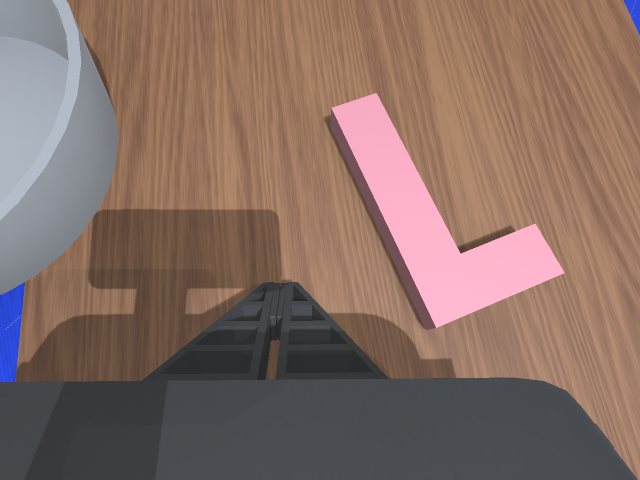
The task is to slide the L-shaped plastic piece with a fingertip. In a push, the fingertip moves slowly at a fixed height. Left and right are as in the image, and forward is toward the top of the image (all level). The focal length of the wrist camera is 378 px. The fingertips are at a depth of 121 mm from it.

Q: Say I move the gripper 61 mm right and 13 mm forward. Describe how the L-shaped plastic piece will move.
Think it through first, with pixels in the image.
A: The push goes from (281, 293) to (465, 256).
In the image, it goes mostly right.
The center of mass is at (425, 220).
The push's line passes below the center of mass.
Pushing right, below the center of mass, turns it counterclockwise.
Answer: It slides, and turns counterclockwise by about 30° (seen from above).

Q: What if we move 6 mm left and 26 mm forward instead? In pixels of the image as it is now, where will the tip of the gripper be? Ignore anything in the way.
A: (265, 217)

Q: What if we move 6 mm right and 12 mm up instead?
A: (298, 287)
